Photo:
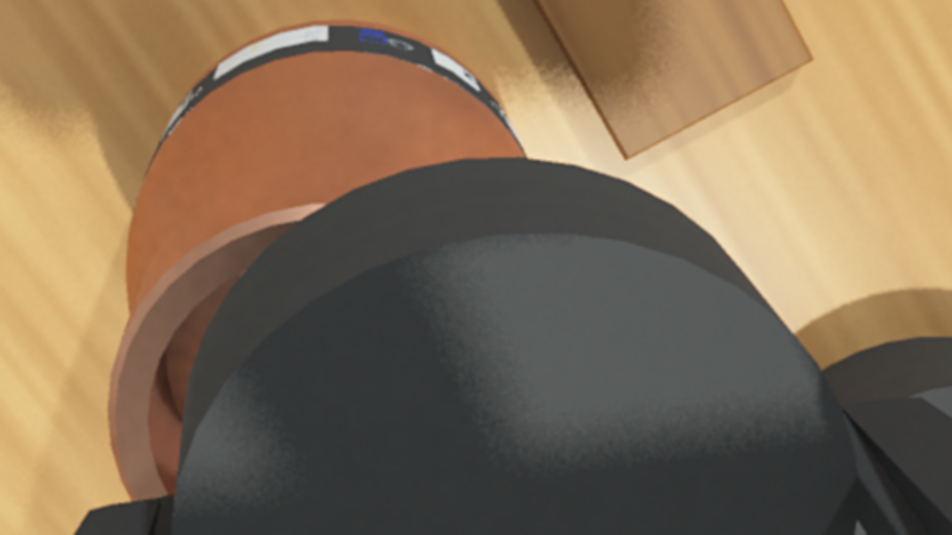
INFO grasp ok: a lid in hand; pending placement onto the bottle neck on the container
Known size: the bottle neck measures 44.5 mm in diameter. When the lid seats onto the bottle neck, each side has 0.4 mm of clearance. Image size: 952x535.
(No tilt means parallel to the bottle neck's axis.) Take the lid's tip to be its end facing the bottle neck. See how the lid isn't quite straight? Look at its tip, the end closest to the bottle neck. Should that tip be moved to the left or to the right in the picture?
Right
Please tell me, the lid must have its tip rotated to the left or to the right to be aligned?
To the right.
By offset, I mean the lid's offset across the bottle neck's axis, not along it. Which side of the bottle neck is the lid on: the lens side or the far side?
the lens side
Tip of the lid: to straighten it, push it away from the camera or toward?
Away
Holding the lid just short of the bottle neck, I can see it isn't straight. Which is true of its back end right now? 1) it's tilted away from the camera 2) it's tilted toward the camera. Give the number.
1
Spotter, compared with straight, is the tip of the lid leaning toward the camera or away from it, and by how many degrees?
Toward the camera, 4°
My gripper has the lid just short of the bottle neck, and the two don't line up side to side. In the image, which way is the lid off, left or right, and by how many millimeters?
Right, 12.3 mm
